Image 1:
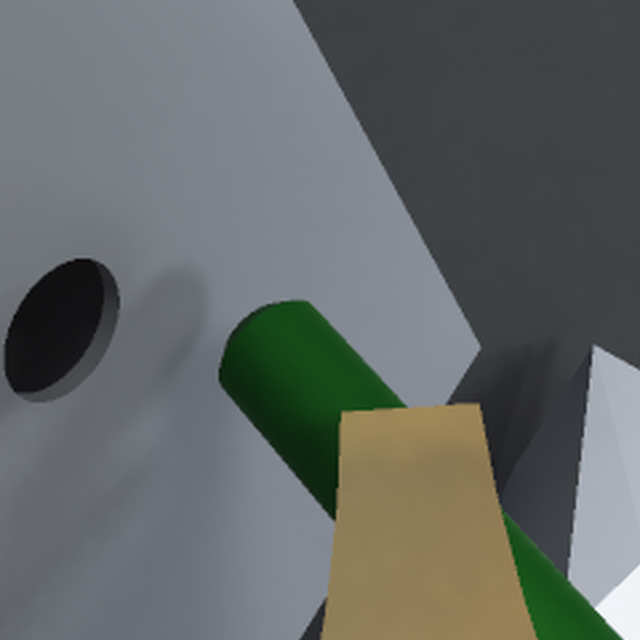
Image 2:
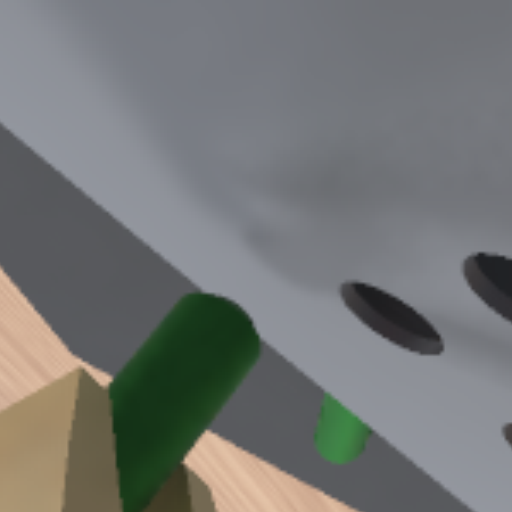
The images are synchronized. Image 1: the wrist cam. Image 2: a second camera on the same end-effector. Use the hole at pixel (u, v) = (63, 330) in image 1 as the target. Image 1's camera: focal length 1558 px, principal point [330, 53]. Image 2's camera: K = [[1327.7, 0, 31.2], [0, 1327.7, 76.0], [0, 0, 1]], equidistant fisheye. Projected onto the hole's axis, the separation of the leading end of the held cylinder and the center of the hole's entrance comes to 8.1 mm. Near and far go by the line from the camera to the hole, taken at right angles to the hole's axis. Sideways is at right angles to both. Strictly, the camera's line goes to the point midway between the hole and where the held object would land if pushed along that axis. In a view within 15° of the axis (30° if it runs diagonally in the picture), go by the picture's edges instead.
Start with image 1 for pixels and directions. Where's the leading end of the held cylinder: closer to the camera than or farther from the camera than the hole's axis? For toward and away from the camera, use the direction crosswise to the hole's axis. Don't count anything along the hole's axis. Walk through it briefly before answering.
Image 1: tip at [257, 334], hole at [63, 330]
Image 2: tip at [226, 319], hole at [391, 319]
Let g be the gap along the axis, d the offset away from image 1's camera, and s the offset downward in image 1
s ≈ -7.1 mm
In image 1 it looks 14.8 mm out along the axis: 0.77 g + 0.64 d + 0.02 s = 14.8
In image 2 it looks -14.4 mm across the axis (right is positive): -0.99 d + 0.13 s = -14.4
Solving: g = 8.1 mm, d = 13.6 mm
Final answer: farther
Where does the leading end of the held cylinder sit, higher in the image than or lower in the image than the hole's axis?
higher
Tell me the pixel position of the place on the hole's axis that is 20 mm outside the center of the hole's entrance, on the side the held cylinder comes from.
[243, 429]
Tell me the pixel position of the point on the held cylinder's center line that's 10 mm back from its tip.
[326, 412]
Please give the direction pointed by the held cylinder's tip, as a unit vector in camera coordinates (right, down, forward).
[-0.60, -0.55, 0.58]
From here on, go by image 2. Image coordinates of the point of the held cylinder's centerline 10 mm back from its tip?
[175, 384]
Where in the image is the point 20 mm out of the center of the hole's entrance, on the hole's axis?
[282, 480]
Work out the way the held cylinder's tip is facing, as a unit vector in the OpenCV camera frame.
[0.59, -0.55, 0.59]
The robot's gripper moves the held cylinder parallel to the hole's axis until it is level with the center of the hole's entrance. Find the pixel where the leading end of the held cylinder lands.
[269, 259]
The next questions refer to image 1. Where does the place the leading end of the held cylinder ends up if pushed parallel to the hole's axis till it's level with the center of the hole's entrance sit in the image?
[190, 301]
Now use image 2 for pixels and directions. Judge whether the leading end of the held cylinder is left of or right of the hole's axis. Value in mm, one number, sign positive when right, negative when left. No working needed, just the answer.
-14.1
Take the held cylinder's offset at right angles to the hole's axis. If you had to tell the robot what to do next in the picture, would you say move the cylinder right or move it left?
I'd say move it right.
